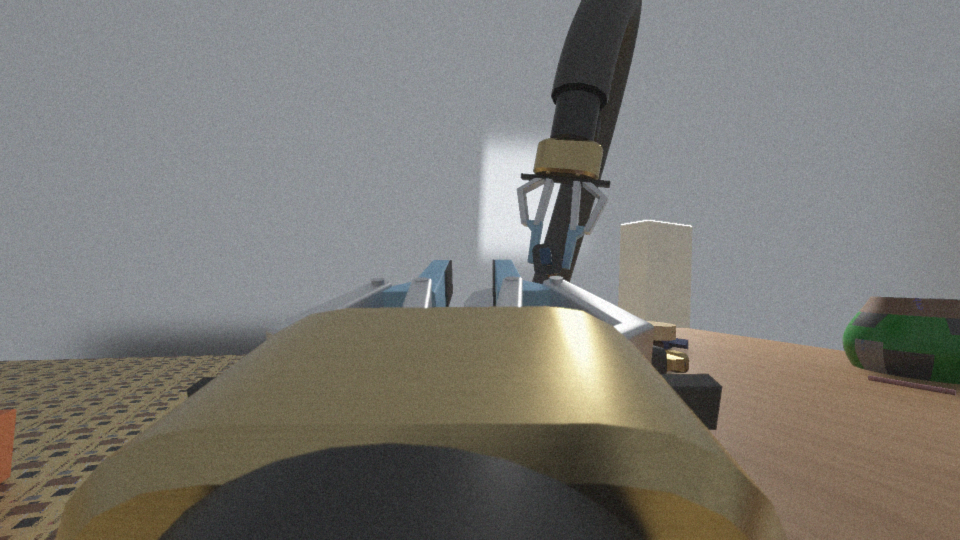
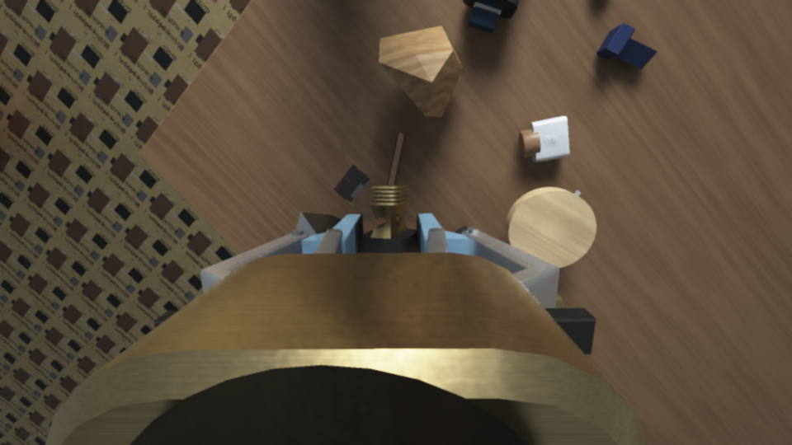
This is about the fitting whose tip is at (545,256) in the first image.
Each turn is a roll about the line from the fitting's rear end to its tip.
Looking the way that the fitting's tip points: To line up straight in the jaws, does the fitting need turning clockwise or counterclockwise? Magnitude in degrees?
counterclockwise, 17 degrees
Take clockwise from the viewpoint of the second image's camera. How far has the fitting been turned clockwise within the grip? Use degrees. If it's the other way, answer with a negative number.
+17
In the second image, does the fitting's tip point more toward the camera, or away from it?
away
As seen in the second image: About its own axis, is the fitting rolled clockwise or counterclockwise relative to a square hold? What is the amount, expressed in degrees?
clockwise, 17 degrees
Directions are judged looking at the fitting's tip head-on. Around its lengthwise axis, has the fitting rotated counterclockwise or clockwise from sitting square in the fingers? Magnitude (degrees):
counterclockwise, 17 degrees
